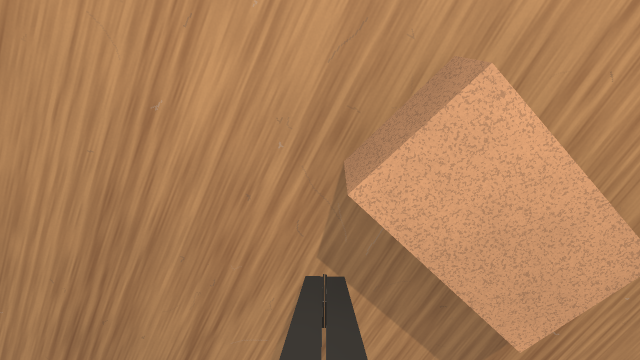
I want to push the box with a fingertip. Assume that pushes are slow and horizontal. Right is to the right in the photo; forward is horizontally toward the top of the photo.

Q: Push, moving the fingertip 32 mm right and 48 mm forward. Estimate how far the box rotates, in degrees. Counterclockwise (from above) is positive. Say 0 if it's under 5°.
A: -26
